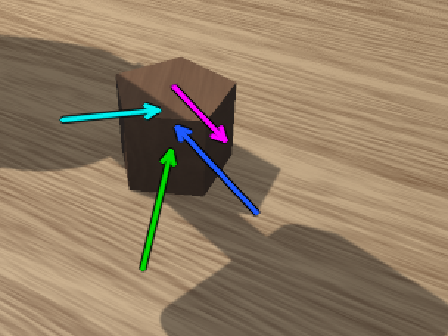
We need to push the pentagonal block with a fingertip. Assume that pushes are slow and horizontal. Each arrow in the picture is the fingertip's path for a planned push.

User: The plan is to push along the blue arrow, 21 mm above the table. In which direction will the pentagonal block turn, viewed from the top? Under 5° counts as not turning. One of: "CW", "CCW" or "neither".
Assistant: neither
